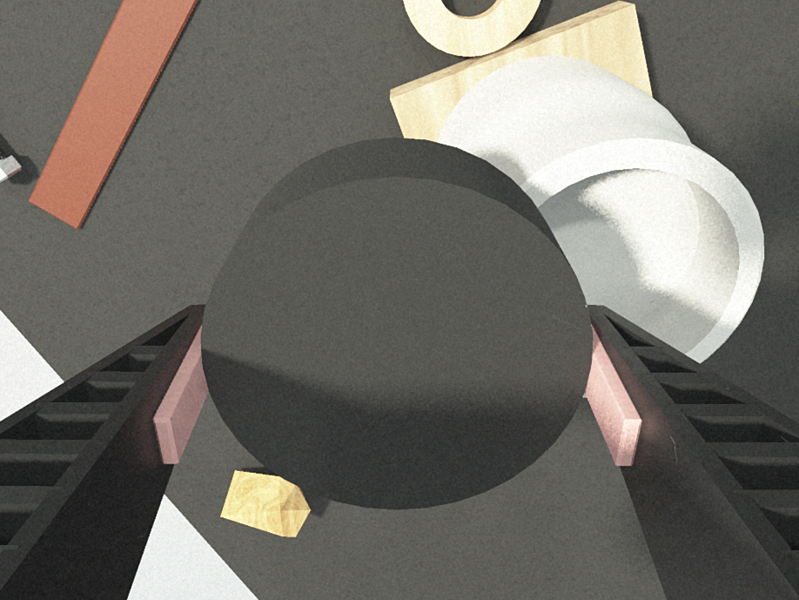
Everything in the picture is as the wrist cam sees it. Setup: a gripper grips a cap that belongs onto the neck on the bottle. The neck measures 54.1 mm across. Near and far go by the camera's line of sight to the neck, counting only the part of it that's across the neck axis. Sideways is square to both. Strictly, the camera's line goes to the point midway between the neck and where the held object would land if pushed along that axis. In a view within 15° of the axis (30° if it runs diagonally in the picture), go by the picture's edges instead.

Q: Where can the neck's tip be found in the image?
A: (616, 283)
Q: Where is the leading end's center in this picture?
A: (395, 300)
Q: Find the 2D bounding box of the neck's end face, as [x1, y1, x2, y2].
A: [478, 146, 760, 396]
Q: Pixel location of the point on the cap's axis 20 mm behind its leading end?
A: (395, 360)
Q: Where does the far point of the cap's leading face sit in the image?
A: (447, 423)
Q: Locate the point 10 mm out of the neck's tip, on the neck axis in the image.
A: (633, 309)
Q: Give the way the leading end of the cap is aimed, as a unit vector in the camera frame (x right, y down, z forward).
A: [0.01, -0.46, 0.89]
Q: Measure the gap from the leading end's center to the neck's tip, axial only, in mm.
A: 5.2 mm
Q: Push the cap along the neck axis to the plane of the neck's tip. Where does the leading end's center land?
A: (395, 287)
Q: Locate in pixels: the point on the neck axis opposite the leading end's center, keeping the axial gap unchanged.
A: (625, 296)
